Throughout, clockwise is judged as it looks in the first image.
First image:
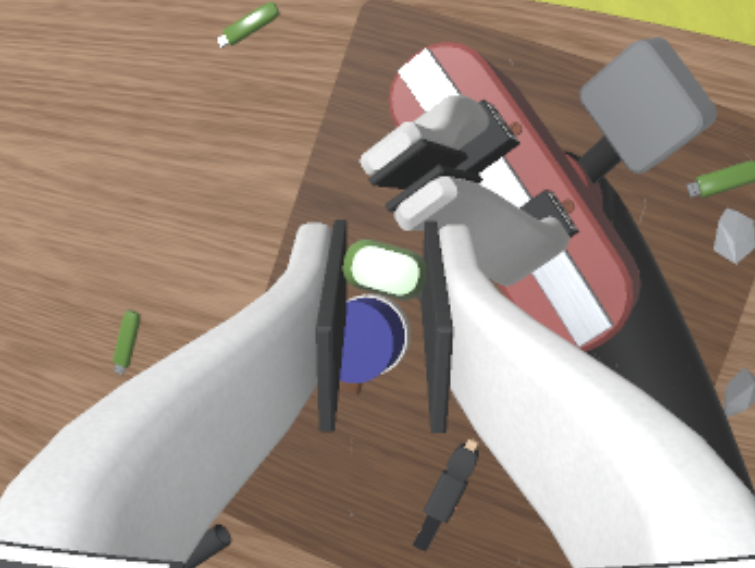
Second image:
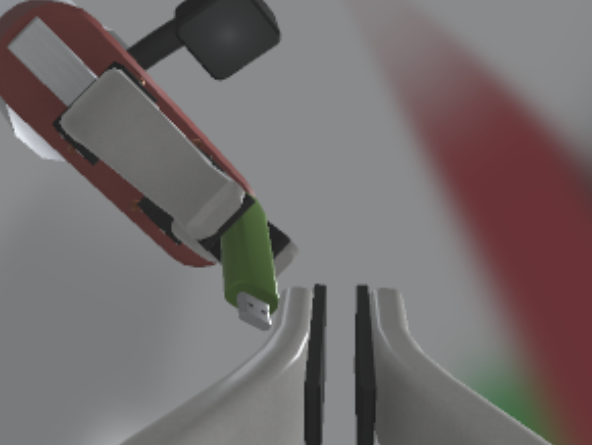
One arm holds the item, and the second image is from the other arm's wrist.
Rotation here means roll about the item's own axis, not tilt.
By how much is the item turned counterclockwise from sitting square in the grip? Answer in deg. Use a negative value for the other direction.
-14.6
